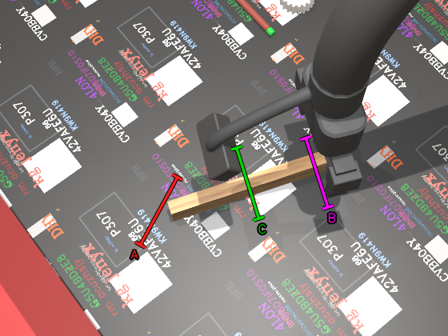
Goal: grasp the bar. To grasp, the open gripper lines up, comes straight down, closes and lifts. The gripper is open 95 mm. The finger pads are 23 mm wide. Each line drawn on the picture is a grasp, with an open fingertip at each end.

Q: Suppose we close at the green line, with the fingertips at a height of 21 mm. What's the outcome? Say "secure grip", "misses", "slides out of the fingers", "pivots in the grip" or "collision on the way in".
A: secure grip
